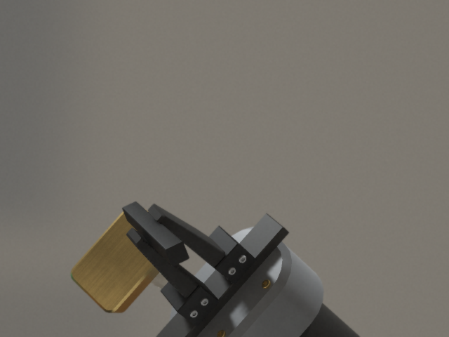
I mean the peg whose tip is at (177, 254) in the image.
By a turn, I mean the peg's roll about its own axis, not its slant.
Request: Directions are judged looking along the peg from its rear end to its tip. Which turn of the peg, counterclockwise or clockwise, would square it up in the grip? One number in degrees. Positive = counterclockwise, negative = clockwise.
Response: -26
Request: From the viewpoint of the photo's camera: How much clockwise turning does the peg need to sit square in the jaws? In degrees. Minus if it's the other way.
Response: -26
